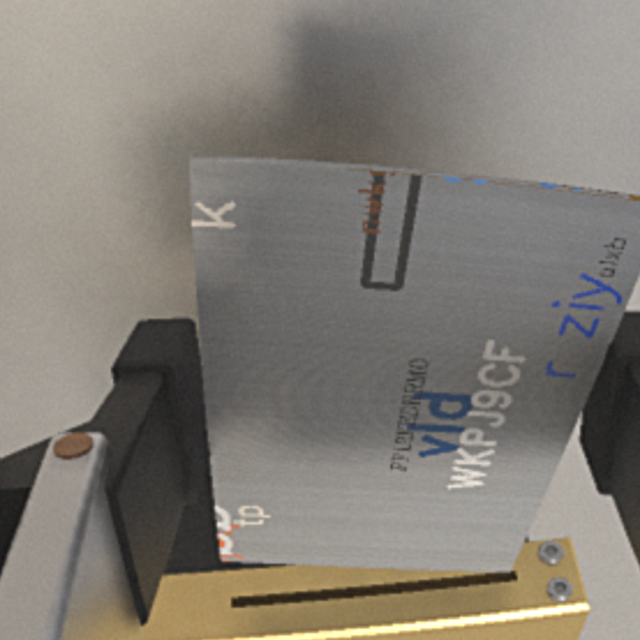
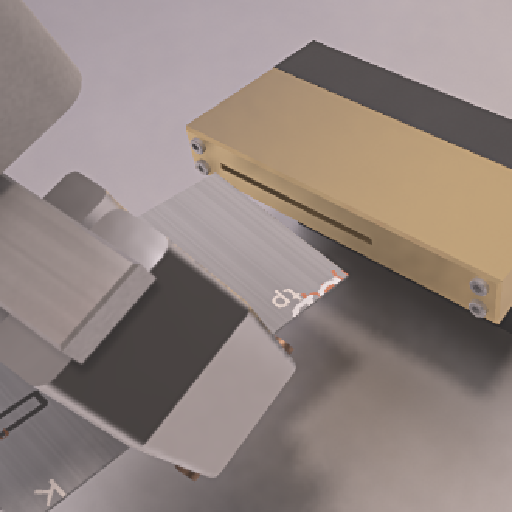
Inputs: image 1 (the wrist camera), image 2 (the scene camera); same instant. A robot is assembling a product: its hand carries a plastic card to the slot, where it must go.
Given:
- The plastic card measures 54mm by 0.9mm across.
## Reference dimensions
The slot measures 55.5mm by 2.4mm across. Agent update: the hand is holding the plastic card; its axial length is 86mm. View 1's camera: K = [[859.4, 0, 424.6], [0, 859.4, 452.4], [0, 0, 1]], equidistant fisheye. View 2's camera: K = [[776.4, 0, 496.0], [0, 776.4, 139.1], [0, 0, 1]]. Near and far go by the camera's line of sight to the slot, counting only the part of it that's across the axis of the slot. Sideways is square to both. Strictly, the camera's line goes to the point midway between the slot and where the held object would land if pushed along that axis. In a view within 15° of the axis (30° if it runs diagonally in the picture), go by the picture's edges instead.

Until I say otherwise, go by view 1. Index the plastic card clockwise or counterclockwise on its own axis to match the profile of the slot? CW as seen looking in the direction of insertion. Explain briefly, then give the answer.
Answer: Across its leading end, its midline runs from (229, 559) to (502, 570)
Matched to the slot, that would run from (228, 570) to (500, 560)
So it's rolled about 5° clockwise
Answer: Counterclockwise
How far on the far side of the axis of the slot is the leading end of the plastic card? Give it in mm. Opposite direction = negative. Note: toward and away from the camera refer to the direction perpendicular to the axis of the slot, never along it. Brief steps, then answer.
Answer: View 1: leading end at (367, 566), slot at (374, 590)
View 2: leading end at (279, 221), slot at (293, 202)
Let g be the gap along the axis, d the offset away from view 1's camera, and s the offset to the right in view 1
s ≈ -1.1 mm
In view 1 it looks 4.5 mm out along the axis: 0.49 g + 0.87 d + 0.01 s = 4.5
In view 2 it looks 6.3 mm out along the axis: 0.87 g + 0.39 d + 0.29 s = 6.3
Solving: g = 7.1 mm, d = 1.2 mm
Answer: +1.2
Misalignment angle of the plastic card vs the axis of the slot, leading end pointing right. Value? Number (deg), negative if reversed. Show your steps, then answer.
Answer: Leading end at (367, 566)
50 mm back along its center line: (398, 388)
If it were straight, that would be at (355, 379)
The difference has a component of 42.2 px right
At about 7.22 px/mm, that's 42.2 / 7.22 = 5.8 mm
Its back end leans asin(5.8 / 50) = 7° that way, so its leading end points left
Answer: -7
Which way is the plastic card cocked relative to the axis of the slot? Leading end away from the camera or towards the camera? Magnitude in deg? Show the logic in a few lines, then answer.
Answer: If it were straight, the plastic card would be seen about 31° from end-on
It's seen about 30° from end-on
Its back end leans 31 - 30 = 1° towards the camera, so its leading end points away from the camera
Answer: Away, 1°
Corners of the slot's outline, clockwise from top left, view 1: (230, 597), (515, 570), (518, 580), (230, 608)
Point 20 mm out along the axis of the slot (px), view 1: (371, 533)
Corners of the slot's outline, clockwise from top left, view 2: (220, 162), (371, 239), (372, 245), (221, 168)
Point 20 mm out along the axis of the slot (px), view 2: (240, 246)
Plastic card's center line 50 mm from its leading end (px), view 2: (110, 333)
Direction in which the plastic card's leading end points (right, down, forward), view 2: [0.60, -0.45, 0.66]
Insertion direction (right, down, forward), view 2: [0.51, -0.53, 0.68]
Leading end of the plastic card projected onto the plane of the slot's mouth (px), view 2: (296, 207)
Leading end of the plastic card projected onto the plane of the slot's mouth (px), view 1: (368, 584)
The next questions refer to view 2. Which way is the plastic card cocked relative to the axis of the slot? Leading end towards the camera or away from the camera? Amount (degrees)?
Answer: Towards, 2°
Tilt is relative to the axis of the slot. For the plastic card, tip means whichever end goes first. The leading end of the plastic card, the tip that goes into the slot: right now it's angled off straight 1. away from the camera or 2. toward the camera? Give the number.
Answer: 2
